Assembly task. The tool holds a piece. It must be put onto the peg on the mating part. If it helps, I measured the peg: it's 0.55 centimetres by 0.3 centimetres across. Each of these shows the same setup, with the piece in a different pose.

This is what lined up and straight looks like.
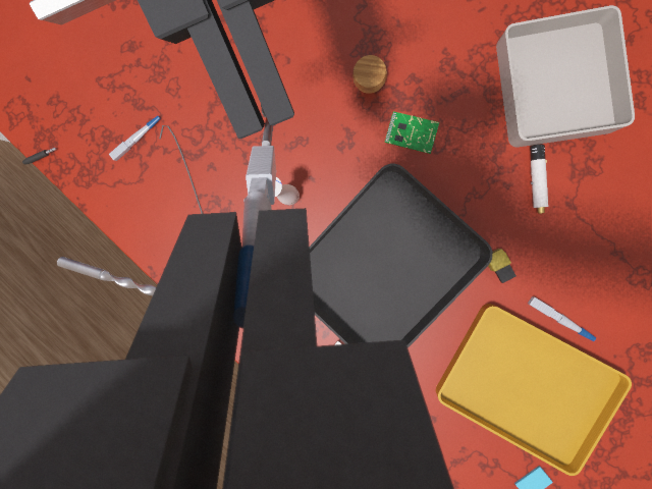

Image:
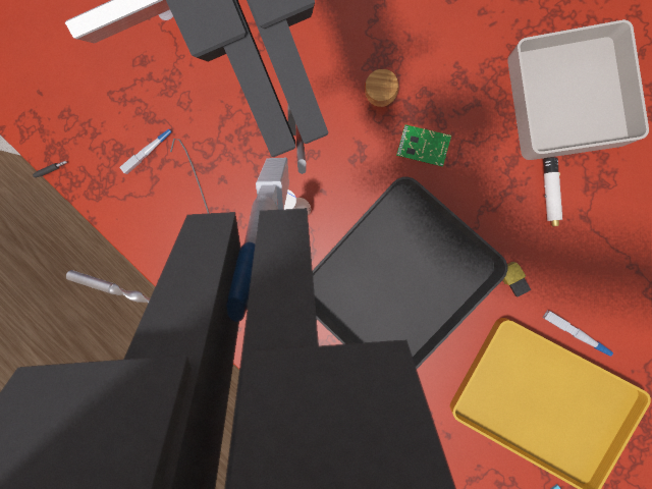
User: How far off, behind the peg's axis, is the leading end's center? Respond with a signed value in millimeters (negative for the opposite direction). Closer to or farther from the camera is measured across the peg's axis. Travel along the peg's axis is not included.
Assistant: -0.1
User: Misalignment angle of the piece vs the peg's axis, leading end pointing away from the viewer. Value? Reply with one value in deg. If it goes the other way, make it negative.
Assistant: 3.1
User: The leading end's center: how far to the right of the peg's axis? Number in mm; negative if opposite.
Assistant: -8.4
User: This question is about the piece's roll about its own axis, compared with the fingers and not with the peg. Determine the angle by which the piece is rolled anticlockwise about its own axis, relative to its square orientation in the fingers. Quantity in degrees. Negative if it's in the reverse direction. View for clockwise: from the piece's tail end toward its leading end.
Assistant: 0.2
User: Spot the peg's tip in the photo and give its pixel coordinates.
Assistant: (301, 166)
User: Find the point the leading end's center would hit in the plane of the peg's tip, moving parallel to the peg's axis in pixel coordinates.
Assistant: (278, 166)
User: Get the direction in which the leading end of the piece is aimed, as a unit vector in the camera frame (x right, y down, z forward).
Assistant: [0.00, -0.46, 0.89]
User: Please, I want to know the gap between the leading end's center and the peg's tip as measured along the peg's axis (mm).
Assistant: 5.1 mm
